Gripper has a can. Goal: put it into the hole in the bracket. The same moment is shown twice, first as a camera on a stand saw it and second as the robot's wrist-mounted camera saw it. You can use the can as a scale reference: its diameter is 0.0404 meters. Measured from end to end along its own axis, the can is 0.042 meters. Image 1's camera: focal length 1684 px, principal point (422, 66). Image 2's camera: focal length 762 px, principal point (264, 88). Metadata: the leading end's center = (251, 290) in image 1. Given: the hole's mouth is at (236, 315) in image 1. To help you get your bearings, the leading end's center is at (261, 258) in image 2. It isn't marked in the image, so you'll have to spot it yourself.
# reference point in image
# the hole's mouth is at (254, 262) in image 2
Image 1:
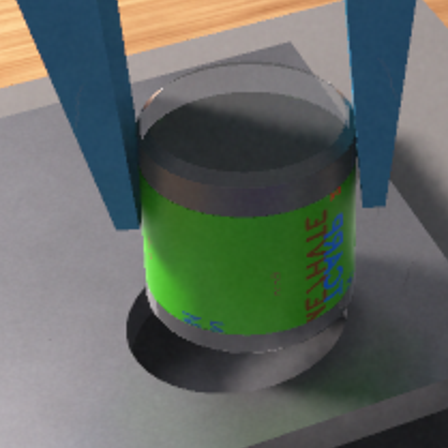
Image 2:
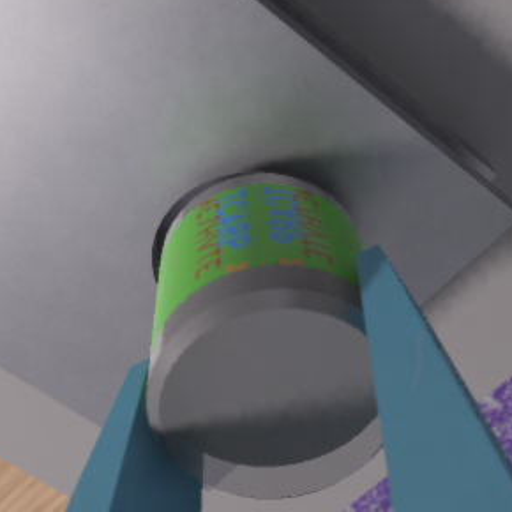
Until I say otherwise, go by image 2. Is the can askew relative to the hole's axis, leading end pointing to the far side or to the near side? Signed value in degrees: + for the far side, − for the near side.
2.7

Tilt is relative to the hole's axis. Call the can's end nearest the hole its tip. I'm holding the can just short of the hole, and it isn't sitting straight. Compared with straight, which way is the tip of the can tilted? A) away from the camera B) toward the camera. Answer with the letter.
A

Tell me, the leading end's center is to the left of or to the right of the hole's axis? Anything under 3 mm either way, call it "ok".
ok

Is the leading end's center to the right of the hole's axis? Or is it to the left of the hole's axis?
Right

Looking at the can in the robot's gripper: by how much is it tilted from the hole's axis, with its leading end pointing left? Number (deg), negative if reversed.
3.8

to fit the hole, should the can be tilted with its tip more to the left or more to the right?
right

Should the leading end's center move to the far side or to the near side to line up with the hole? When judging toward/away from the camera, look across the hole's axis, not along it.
Far side

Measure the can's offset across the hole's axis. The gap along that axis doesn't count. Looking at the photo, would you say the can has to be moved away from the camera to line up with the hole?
Yes

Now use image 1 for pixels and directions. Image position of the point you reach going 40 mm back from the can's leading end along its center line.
(247, 122)

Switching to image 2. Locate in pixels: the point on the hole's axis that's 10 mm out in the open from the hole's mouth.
(253, 292)

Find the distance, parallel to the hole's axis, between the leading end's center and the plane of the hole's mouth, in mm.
3.9 mm

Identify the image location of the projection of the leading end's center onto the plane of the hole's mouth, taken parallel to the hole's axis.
(261, 247)

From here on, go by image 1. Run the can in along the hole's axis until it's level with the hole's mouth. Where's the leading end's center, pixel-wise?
(253, 305)
